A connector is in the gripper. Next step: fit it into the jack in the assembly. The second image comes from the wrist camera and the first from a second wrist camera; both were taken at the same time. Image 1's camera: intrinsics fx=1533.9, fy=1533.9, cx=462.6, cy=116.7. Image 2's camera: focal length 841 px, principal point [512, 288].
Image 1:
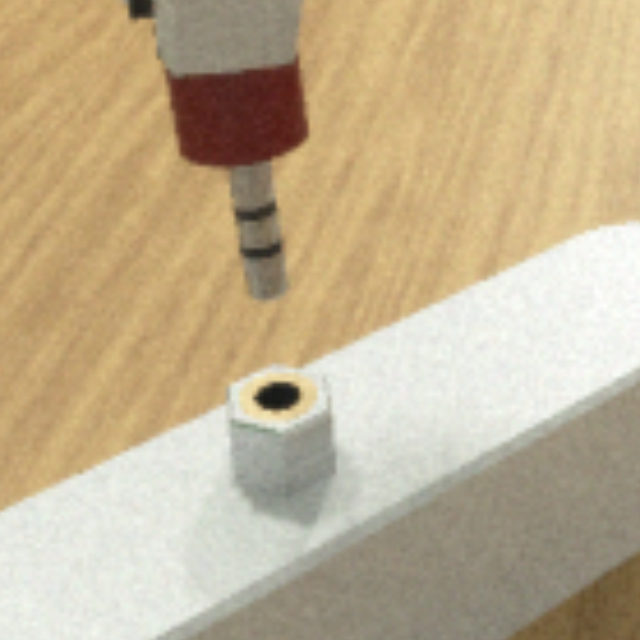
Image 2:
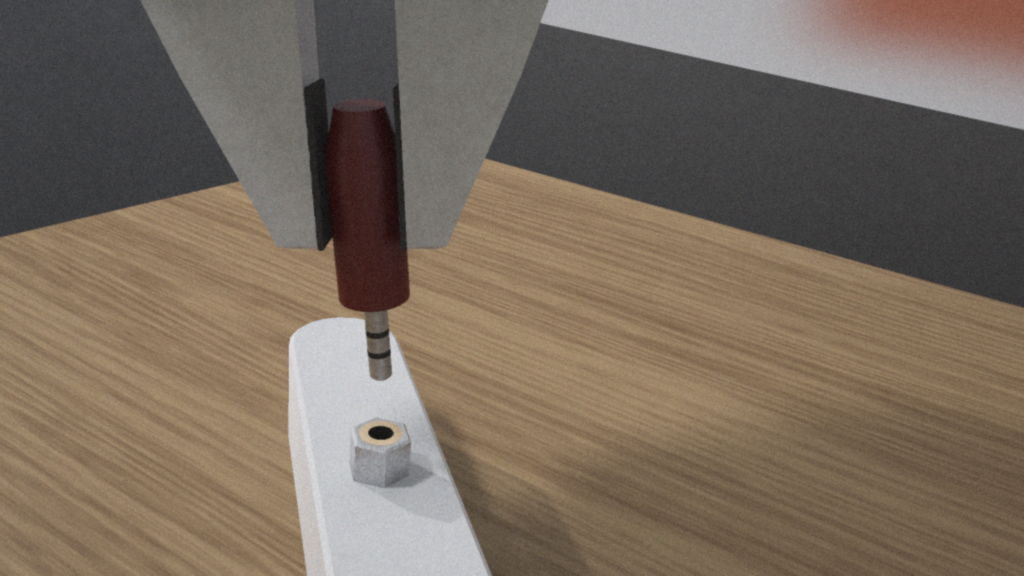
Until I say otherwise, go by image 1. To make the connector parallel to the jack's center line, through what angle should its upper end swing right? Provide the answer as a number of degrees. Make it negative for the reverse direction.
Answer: 4
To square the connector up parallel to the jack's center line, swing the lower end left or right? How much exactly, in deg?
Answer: 4 deg left
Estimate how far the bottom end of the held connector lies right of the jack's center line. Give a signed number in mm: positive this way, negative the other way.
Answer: -0.1
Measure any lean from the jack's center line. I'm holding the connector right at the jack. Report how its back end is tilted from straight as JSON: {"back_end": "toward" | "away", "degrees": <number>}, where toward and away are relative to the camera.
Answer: {"back_end": "away", "degrees": 6}
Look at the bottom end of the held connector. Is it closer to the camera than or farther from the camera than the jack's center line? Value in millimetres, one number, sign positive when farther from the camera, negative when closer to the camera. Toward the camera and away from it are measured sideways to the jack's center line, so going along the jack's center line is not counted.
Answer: 0.5
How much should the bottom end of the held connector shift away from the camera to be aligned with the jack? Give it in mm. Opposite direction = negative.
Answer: -0.5
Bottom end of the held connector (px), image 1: [269, 294]
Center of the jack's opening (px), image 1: [278, 396]
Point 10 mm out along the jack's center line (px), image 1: [270, 299]
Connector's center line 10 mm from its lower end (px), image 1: [251, 185]
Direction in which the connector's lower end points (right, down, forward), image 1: [0.09, 0.92, 0.38]
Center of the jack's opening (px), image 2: [380, 433]
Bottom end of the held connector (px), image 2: [381, 376]
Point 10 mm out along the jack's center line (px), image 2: [384, 378]
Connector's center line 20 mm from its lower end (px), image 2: [371, 258]
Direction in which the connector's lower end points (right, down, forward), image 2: [0.00, 0.90, 0.44]
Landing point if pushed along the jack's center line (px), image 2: [377, 432]
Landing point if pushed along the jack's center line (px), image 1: [277, 393]
